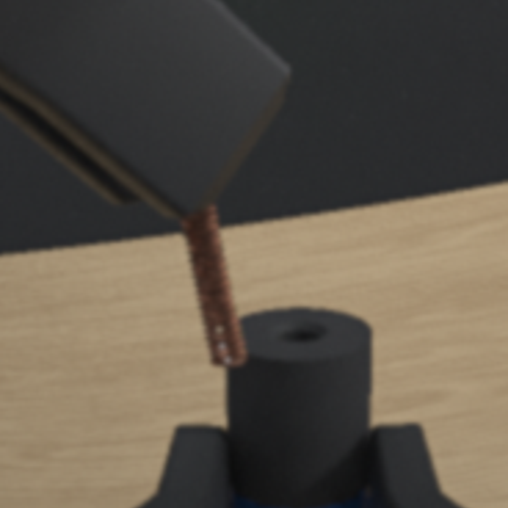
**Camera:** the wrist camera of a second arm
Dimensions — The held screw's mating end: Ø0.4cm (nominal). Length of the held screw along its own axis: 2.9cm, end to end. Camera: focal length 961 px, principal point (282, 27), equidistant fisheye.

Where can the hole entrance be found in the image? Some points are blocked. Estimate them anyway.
(298, 331)
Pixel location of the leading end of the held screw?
(228, 361)
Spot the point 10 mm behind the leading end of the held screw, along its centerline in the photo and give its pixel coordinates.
(209, 270)
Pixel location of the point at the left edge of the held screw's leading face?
(210, 364)
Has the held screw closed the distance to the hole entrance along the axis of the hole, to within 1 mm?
yes
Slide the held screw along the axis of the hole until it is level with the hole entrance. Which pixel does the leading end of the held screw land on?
(229, 365)
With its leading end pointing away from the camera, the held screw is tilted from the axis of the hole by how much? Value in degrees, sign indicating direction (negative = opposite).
-4
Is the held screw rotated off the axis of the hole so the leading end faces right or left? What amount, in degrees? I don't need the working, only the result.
10° right
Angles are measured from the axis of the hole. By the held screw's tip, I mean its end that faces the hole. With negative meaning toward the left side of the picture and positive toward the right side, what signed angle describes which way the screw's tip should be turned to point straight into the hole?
-10°
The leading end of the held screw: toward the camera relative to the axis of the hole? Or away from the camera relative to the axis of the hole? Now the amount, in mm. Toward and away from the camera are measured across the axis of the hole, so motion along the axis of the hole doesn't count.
10 mm toward
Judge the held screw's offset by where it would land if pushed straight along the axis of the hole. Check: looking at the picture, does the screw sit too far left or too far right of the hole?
Too far left
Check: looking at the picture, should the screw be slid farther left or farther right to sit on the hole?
Farther right
